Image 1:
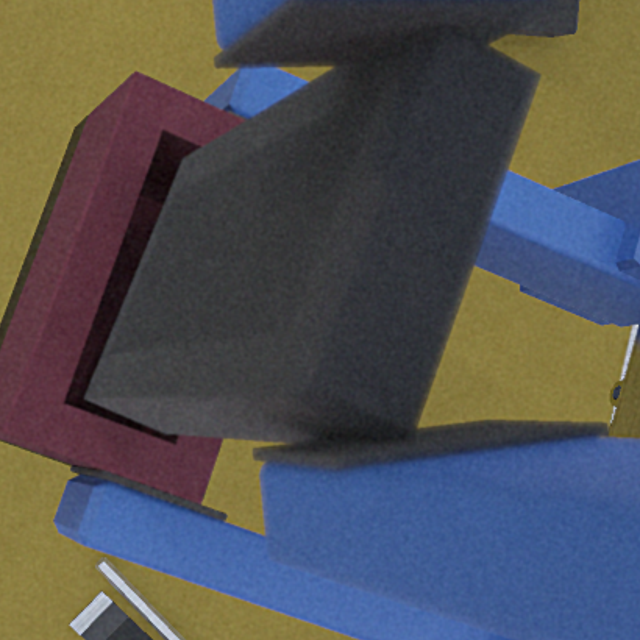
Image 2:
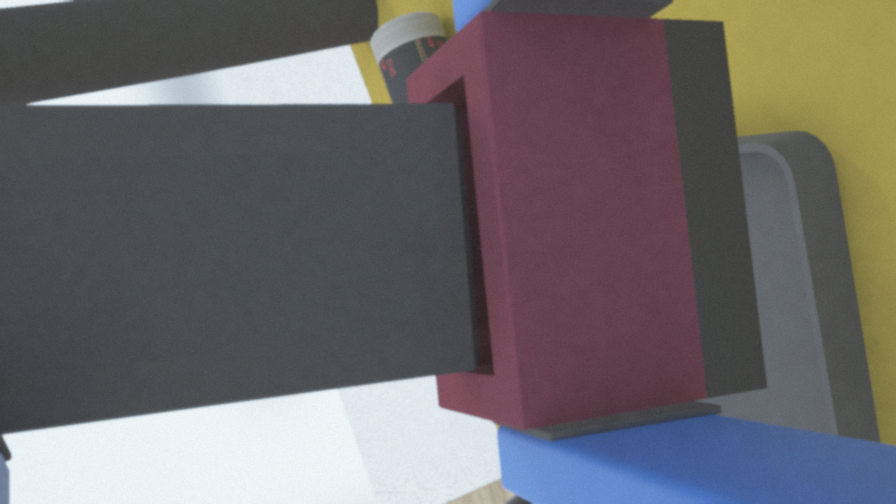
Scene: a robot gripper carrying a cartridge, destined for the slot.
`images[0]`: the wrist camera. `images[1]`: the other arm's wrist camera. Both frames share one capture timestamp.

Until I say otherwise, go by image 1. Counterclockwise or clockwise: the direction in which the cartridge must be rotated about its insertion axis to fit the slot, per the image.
counterclockwise
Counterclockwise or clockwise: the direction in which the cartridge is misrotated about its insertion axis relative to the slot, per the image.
clockwise
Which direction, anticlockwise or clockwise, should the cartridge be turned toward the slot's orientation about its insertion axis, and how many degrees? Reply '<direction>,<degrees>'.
anticlockwise,3
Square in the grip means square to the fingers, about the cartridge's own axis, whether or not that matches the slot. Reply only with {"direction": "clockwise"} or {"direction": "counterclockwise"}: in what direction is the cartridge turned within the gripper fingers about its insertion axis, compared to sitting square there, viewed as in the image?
{"direction": "clockwise"}
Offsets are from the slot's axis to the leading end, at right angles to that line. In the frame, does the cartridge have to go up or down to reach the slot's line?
It has to go up in the frame.
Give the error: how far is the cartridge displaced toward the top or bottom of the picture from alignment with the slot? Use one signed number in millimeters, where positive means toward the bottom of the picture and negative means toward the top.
+1.3 mm
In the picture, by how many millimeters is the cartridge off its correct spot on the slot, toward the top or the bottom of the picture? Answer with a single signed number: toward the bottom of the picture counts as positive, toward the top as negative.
+1.3 mm
